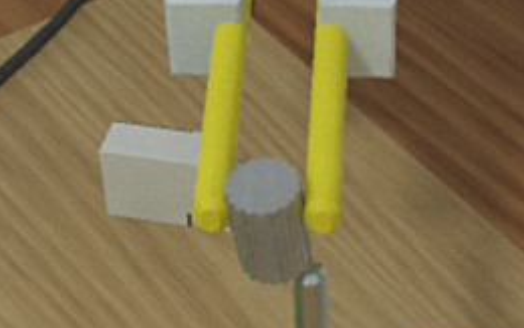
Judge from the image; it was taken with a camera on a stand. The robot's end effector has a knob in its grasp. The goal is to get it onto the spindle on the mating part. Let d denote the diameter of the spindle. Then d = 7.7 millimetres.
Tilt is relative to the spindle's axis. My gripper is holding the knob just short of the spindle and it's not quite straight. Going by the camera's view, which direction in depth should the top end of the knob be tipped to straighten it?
Away from the camera

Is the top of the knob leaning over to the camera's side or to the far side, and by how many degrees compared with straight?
To the camera's side, 7.8 degrees.

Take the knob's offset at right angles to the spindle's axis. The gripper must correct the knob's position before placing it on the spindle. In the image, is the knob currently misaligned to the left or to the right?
To the left

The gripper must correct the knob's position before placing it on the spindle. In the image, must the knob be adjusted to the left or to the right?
To the right

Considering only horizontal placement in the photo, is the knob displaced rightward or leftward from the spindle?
It's displaced leftward.

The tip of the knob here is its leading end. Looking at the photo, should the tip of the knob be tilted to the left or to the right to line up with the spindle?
To the left.

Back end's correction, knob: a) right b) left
a

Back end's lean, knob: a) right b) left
b
